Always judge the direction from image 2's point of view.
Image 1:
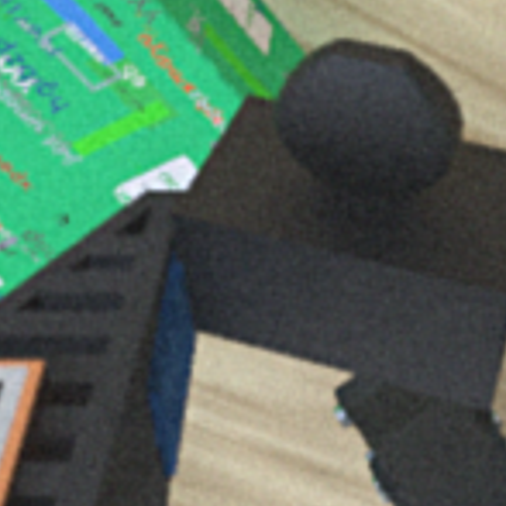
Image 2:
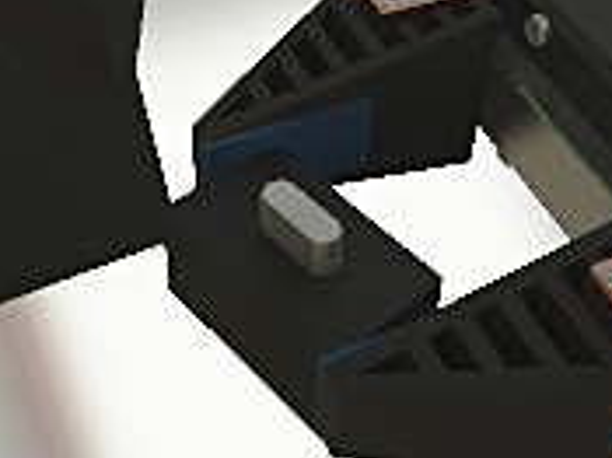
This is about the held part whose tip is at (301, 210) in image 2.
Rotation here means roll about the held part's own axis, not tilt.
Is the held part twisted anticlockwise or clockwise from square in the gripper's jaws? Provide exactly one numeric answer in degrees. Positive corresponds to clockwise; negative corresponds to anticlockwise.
-17.0
